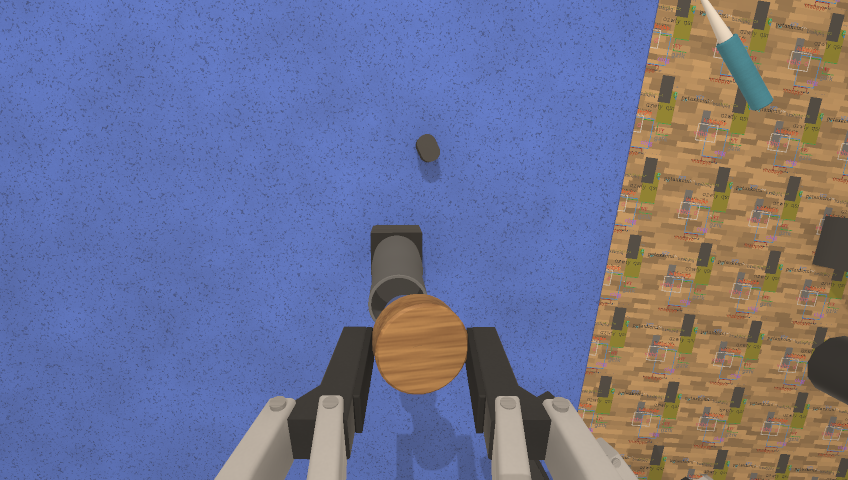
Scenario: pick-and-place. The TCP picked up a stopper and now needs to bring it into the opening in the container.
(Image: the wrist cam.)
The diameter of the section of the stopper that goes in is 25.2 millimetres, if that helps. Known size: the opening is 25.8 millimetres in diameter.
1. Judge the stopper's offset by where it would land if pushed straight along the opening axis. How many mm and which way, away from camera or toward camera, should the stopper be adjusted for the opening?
2.8 mm toward the camera.
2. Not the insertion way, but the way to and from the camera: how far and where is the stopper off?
2.8 mm too far from the camera
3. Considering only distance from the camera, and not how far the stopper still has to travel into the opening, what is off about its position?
It is too far from the camera
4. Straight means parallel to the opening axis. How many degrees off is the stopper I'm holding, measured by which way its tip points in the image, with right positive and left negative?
-9°
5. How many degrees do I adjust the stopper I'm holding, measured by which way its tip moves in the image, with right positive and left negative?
9°
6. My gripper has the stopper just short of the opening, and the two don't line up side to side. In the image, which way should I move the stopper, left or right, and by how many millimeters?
Left, 2.0 mm
